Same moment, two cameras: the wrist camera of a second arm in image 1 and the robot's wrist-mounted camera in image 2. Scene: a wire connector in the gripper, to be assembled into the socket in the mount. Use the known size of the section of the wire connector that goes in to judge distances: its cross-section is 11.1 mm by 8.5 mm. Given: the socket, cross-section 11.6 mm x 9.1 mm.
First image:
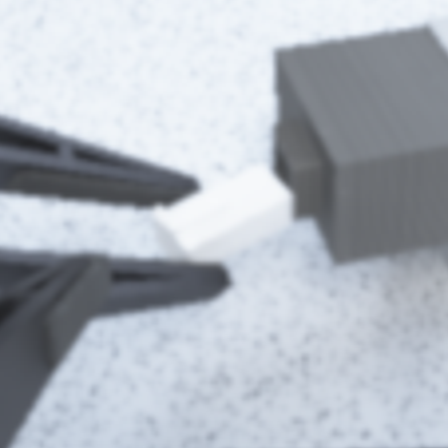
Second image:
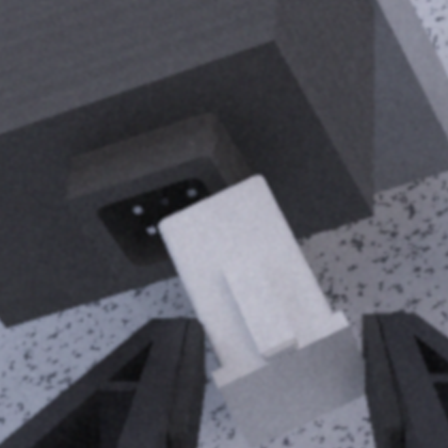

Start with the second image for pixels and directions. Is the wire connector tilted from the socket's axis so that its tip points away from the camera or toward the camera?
Away
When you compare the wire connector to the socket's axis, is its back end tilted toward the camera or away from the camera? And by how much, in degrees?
Toward, 7°
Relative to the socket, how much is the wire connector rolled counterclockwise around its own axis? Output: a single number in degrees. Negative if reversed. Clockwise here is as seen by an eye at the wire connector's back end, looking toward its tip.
-6
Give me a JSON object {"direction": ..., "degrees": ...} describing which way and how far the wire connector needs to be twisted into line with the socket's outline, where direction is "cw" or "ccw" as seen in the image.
{"direction": "ccw", "degrees": 6}
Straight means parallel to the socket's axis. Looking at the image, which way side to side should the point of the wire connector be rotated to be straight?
Right
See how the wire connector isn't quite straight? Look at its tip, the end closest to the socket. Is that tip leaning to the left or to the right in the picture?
Left
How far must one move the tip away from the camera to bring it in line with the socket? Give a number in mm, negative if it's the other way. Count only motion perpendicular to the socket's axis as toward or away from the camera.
+3
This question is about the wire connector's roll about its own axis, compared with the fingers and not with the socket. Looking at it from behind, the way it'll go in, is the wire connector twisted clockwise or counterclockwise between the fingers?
counterclockwise
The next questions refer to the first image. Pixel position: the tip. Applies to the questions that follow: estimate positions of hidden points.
(275, 193)
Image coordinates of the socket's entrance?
(281, 172)
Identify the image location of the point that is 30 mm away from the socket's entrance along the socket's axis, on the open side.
(132, 199)
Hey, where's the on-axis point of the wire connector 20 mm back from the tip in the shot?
(189, 237)
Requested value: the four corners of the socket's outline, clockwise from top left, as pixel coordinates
(273, 137), (289, 170), (290, 207), (274, 174)
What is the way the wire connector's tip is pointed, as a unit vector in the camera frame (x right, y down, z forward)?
[0.80, -0.44, 0.41]
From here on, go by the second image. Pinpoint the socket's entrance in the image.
(166, 223)
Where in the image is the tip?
(222, 226)
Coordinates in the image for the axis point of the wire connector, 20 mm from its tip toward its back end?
(285, 360)
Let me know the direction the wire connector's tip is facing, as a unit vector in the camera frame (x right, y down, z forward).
[-0.31, -0.65, 0.70]
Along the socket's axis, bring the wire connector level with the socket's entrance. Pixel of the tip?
(224, 206)
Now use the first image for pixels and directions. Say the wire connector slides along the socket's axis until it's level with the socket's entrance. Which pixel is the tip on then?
(290, 191)
